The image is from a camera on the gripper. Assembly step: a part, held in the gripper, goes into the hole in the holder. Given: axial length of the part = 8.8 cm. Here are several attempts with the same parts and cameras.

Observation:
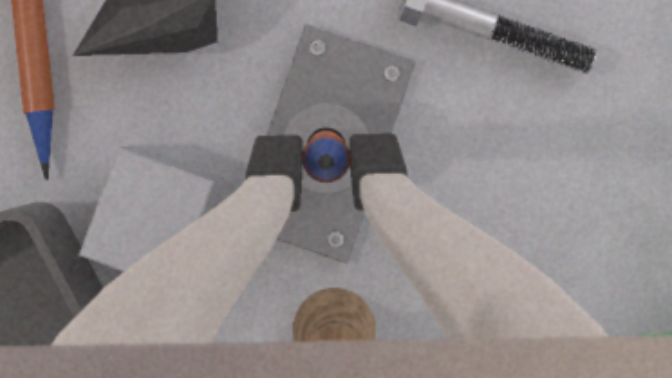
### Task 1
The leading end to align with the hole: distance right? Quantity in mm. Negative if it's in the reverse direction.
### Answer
0.0
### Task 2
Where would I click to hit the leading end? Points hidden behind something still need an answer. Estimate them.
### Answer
[326, 148]
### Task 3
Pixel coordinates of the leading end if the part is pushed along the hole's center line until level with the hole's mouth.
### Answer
[326, 147]

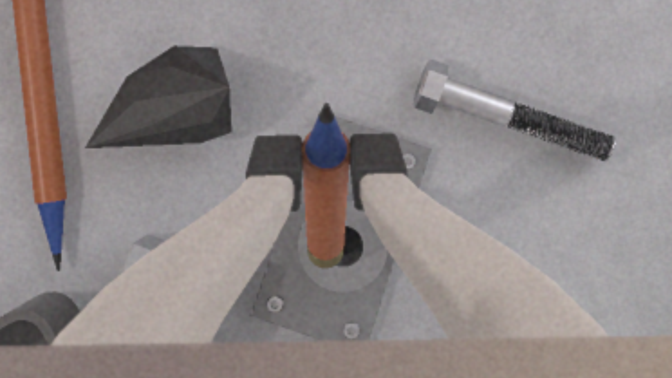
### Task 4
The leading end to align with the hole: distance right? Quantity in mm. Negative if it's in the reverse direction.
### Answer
4.4
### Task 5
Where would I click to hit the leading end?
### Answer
[325, 251]
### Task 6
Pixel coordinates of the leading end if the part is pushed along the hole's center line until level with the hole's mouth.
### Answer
[325, 248]
